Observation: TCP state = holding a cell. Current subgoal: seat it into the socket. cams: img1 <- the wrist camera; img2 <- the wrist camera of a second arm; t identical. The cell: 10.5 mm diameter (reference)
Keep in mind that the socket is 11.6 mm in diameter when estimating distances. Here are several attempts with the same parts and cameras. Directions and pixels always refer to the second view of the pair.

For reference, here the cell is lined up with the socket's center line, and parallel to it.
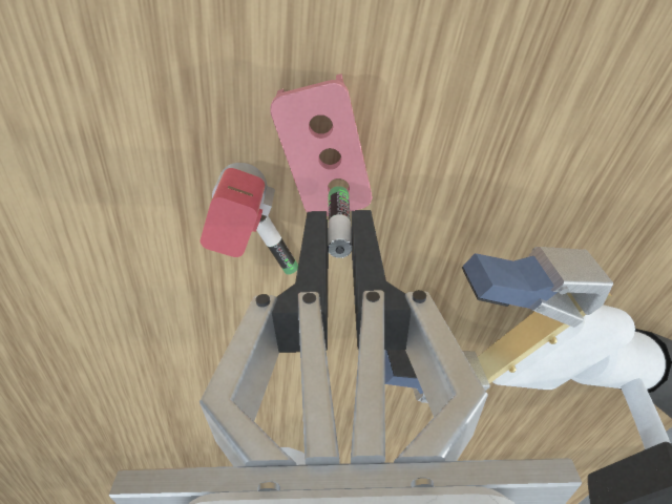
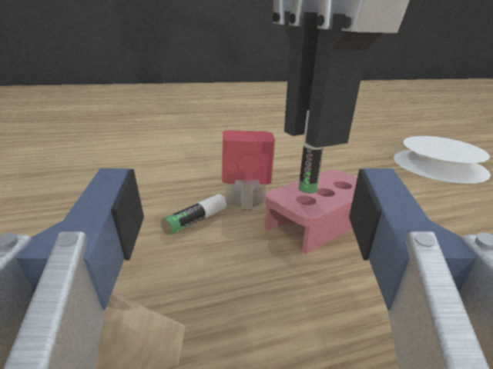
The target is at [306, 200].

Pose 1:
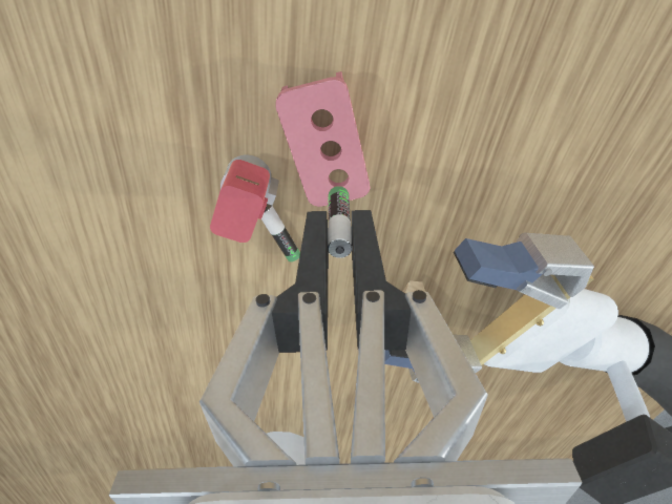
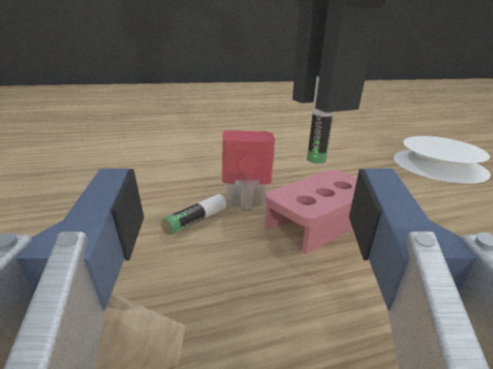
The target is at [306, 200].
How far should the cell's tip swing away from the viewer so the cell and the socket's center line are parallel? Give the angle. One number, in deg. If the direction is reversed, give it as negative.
0
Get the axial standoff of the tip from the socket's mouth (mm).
23.3

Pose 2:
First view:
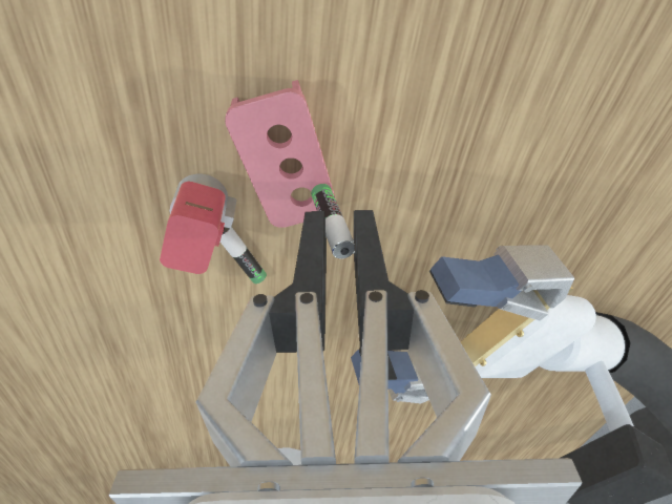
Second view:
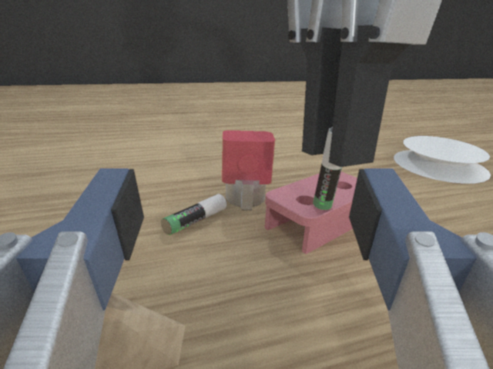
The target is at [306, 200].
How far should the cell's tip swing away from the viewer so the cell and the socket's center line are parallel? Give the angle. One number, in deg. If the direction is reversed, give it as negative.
-9
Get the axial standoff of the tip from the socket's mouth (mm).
1.5

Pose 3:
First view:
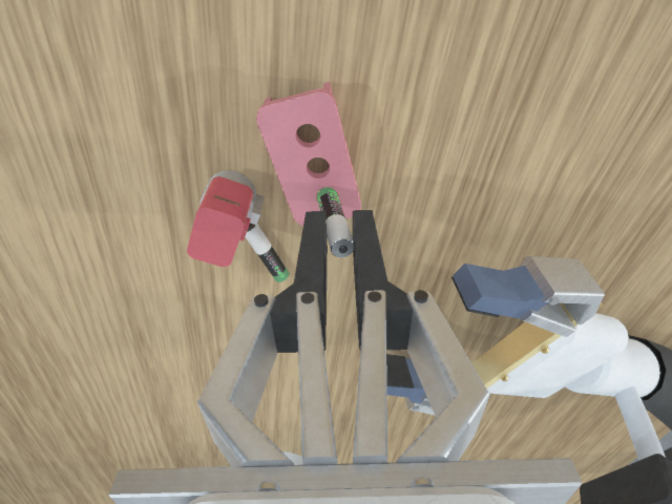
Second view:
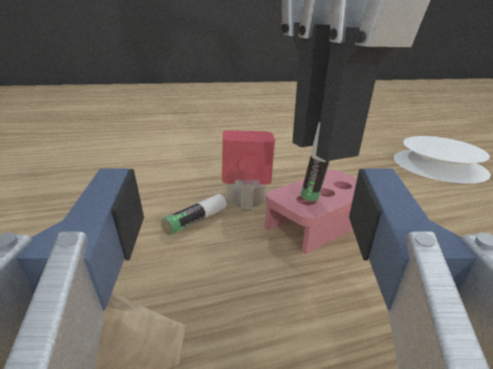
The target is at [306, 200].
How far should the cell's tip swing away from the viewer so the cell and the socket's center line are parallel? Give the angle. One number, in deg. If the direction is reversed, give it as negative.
-7
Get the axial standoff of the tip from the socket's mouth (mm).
2.2

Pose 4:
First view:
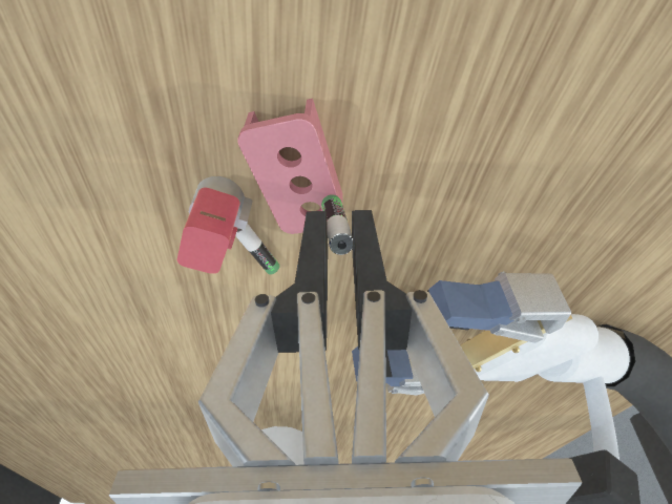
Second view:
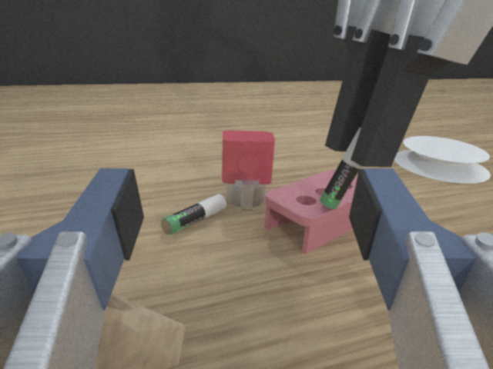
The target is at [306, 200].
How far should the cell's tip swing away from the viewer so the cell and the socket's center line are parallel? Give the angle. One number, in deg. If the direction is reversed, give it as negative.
6
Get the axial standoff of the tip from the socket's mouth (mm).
1.8
